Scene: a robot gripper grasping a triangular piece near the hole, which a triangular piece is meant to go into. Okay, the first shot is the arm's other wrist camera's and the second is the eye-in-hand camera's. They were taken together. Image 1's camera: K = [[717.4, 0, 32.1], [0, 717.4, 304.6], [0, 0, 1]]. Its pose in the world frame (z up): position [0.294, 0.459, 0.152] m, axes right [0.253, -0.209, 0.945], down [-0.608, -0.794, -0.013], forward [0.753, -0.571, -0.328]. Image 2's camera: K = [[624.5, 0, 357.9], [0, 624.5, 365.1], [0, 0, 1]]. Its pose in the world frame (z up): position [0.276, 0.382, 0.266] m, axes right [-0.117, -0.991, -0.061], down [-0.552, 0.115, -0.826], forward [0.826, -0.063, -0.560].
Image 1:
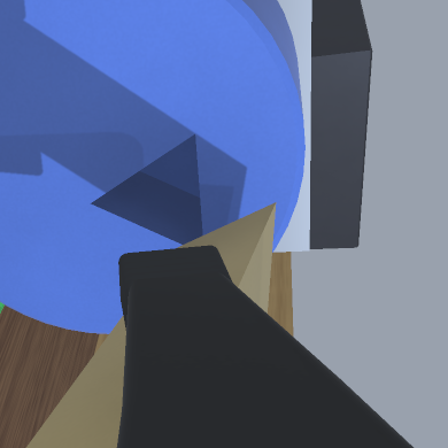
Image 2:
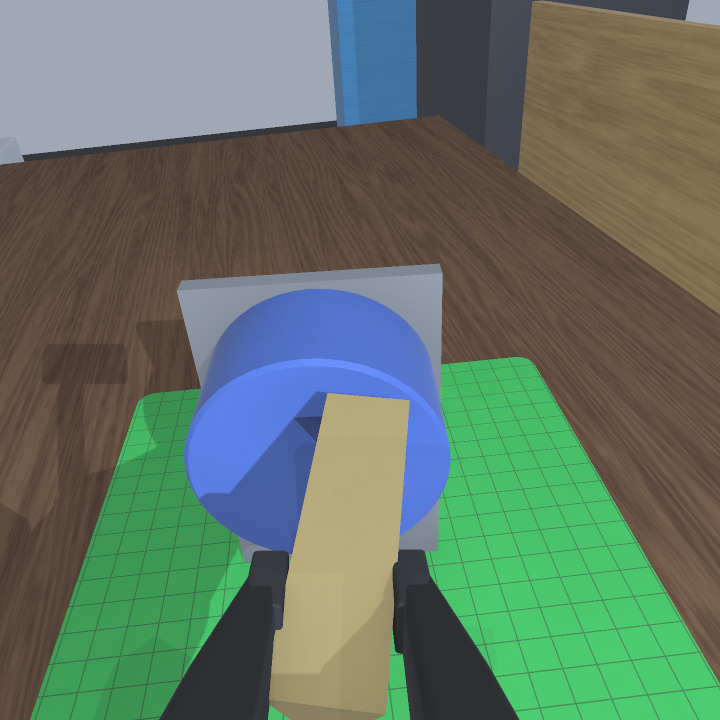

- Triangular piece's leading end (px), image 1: [236, 256]
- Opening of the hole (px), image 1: [162, 199]
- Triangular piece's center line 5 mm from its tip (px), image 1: [232, 264]
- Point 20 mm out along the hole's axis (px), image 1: [150, 238]
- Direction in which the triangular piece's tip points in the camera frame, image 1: [0.41, -0.40, 0.82]
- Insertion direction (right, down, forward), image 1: [0.27, -0.53, 0.80]
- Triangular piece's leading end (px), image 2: [367, 413]
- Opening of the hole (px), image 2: [339, 434]
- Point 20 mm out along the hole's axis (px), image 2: [339, 475]
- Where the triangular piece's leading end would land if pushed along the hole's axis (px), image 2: [366, 394]
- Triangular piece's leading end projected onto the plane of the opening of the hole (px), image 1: [238, 235]

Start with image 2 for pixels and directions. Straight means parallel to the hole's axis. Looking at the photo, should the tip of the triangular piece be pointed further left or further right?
It should be pointed further left.

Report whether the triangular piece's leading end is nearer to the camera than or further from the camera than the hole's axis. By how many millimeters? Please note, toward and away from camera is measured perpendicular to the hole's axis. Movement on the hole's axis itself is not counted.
Nearer, 17.0 mm

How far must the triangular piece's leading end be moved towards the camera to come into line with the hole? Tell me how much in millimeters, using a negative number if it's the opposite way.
-17.0

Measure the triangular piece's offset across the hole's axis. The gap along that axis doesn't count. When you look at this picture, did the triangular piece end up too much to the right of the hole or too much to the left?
right

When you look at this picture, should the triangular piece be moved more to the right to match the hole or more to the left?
left

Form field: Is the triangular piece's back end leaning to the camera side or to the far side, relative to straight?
The back end leans 7.2° to the far side.

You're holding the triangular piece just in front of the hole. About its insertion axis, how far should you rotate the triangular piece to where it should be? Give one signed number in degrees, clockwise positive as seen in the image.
-4.5°
